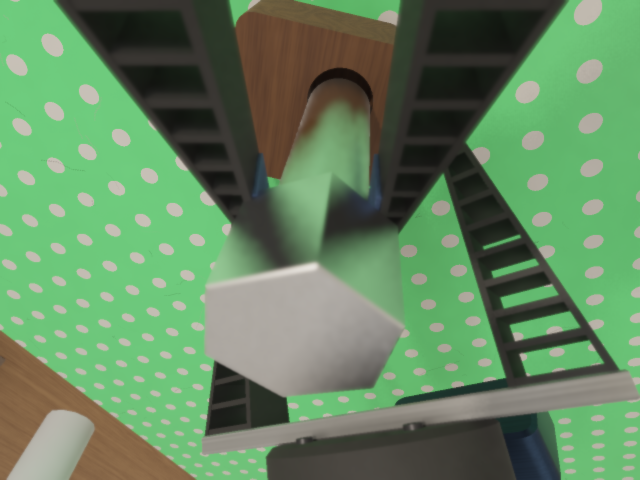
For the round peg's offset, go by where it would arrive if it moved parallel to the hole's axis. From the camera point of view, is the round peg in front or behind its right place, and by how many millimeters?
Behind, 2.7 mm

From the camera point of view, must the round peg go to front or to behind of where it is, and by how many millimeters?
To front, 2.7 mm
